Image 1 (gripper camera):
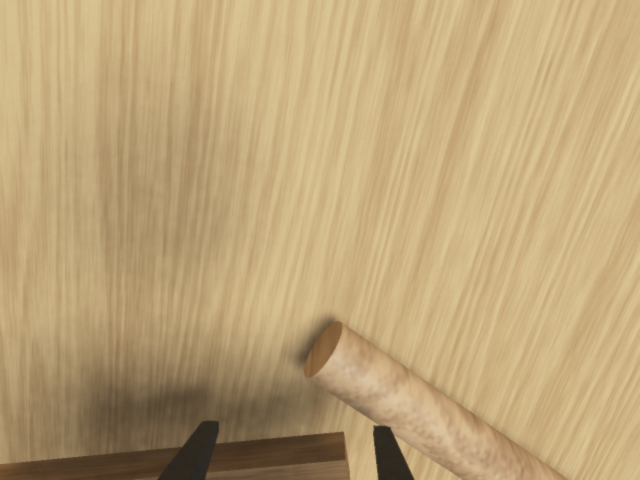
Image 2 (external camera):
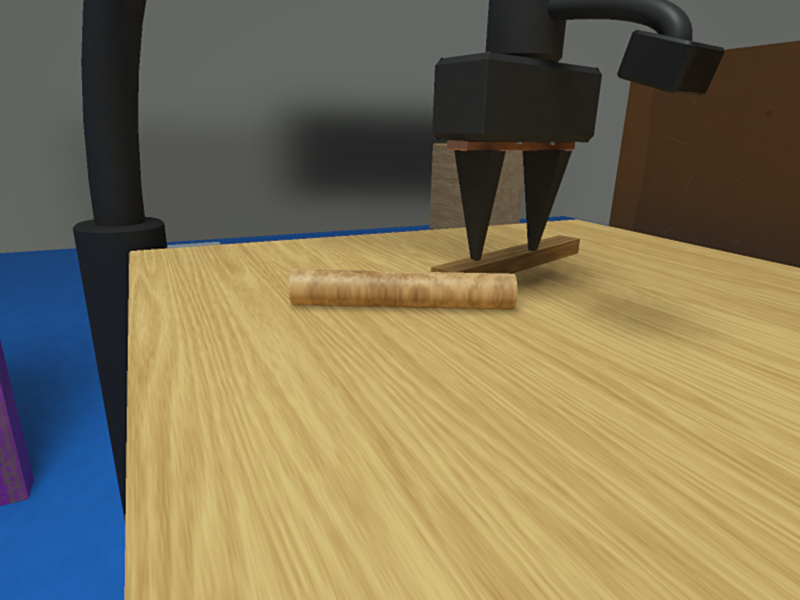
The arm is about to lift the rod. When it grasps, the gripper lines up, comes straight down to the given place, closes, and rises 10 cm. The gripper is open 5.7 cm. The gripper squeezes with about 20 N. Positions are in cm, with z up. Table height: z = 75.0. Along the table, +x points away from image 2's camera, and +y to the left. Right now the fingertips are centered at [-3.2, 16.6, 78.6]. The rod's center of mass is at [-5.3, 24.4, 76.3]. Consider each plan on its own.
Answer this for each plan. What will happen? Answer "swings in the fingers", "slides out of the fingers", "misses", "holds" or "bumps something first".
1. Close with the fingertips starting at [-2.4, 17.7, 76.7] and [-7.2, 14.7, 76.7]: slides out of the fingers
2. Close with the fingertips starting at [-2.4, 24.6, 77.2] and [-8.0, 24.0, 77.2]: slides out of the fingers
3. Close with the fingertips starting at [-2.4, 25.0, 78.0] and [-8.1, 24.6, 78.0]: misses
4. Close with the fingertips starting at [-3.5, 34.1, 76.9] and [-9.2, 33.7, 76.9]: misses
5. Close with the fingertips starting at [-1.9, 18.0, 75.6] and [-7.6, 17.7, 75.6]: holds
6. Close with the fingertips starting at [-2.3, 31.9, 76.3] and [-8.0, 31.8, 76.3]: holds
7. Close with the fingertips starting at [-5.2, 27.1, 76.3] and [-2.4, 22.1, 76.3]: bumps something first
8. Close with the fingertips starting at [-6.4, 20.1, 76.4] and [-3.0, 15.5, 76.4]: bumps something first
